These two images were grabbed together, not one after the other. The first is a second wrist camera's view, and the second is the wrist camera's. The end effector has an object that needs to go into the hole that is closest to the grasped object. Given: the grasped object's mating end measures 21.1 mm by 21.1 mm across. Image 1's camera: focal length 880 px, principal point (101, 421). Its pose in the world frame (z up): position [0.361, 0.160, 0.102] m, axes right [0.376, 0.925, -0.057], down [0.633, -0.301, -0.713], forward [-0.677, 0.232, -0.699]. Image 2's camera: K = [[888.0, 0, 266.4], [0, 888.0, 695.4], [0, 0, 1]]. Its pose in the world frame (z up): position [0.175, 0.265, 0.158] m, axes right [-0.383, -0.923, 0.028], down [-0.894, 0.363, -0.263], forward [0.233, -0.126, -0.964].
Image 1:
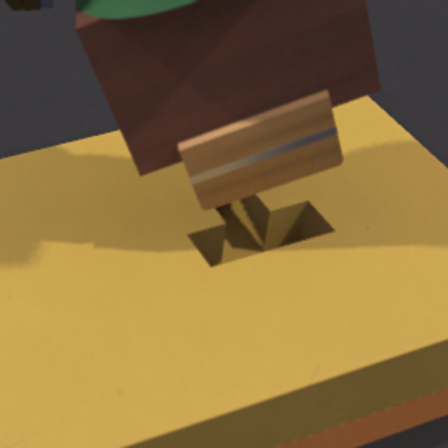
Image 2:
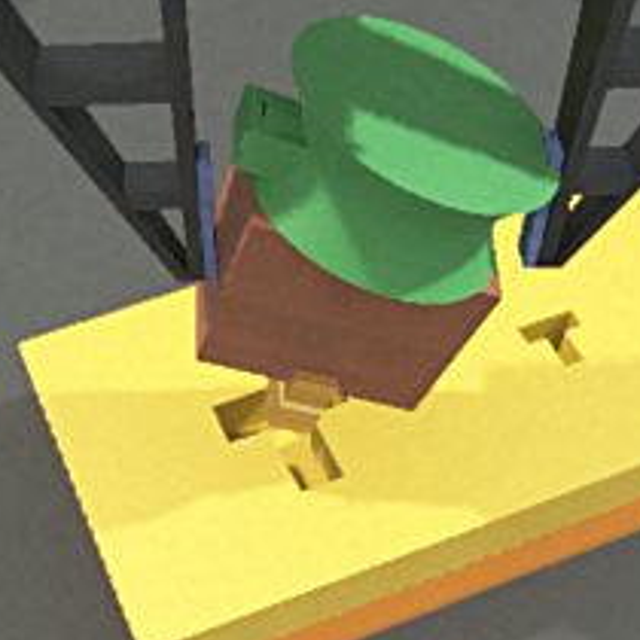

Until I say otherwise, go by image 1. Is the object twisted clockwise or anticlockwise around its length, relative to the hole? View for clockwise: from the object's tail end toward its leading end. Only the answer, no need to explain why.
clockwise
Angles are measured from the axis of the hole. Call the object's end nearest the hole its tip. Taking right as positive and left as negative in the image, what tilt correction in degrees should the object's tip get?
-21°
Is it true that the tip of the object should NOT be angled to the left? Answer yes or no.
no
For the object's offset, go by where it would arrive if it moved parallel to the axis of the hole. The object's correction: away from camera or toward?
Away from the camera.
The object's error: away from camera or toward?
Toward the camera.
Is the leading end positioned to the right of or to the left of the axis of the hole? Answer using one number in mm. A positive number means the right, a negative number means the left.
2.0
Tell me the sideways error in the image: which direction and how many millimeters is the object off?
Right, 2.0 mm
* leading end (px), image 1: (262, 149)
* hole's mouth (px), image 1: (240, 207)
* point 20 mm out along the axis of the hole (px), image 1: (256, 97)
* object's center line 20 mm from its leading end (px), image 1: (226, 31)
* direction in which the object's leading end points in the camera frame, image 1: [0.38, 0.59, 0.72]
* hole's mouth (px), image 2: (295, 434)
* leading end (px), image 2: (285, 378)
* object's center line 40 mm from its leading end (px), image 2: (408, 157)
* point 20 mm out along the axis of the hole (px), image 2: (297, 347)
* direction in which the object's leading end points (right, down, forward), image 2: [-0.35, 0.35, 0.87]
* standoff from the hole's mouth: 12.0 mm
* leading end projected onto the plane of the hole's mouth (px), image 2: (285, 428)
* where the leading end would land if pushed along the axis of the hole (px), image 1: (252, 212)
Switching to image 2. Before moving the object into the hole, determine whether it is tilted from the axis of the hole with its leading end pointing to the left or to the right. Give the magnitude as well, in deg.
left, 22°
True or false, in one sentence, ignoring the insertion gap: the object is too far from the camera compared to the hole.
True, it is too far from the camera.
